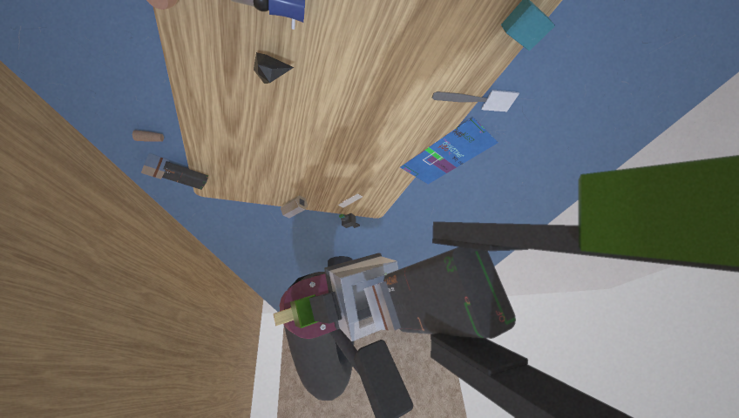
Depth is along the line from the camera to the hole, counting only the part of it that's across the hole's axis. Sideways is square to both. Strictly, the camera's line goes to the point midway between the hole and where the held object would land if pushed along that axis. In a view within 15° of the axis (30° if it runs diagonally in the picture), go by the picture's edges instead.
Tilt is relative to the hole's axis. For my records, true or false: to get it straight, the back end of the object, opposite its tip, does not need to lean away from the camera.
False

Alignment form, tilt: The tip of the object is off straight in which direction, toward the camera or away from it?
The tip is off straight by 14° away from the camera.

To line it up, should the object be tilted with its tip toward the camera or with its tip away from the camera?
Tilt it 14° with its tip toward the camera.

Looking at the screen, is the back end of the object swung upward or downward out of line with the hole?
upward

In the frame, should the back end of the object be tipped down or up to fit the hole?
down

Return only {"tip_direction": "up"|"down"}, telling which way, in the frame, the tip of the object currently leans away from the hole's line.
{"tip_direction": "down"}

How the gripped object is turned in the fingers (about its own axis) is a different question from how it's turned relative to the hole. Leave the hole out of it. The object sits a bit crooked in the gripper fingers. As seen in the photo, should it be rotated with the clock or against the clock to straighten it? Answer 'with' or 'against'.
with

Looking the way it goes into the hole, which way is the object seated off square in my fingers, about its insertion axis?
Counterclockwise

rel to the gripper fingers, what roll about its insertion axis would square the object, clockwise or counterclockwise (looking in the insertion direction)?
clockwise

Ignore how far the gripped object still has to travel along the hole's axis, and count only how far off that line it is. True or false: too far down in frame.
False

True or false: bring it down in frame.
True
